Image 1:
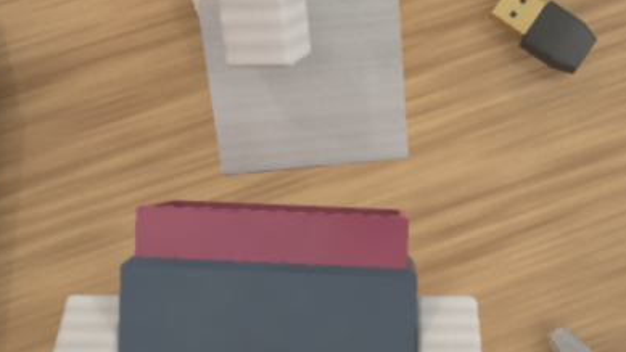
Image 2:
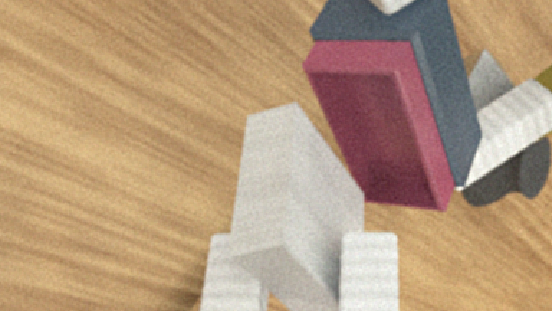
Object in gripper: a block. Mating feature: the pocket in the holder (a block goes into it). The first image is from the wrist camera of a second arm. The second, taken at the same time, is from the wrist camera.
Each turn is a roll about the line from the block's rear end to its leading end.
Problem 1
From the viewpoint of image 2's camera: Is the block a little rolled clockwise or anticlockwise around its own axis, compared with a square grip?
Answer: anticlockwise

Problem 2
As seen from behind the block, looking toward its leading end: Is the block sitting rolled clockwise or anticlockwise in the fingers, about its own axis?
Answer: anticlockwise

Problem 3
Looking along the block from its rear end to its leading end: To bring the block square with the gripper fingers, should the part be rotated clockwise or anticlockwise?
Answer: clockwise
